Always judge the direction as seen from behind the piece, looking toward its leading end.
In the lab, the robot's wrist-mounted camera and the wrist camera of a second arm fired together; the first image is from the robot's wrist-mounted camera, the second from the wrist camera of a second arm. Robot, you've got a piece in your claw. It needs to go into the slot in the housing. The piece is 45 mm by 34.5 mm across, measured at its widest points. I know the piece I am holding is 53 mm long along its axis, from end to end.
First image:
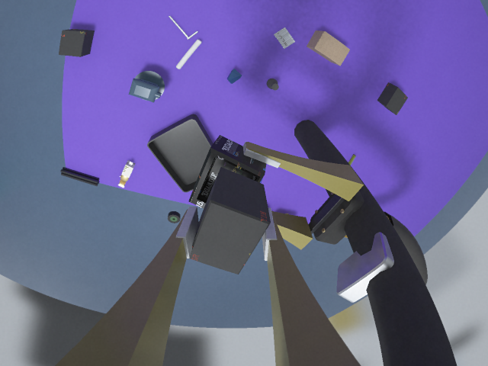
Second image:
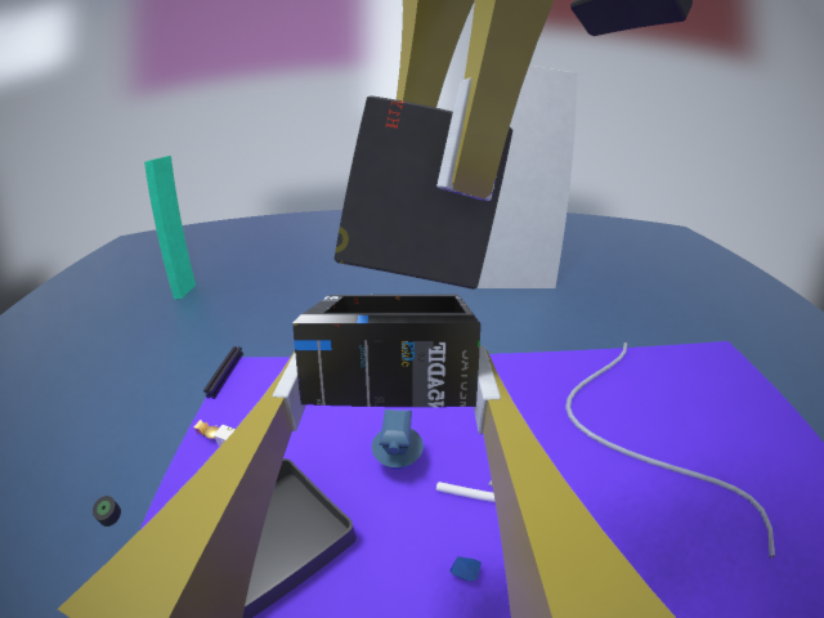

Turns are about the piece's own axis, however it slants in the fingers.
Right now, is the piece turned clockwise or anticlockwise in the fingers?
clockwise
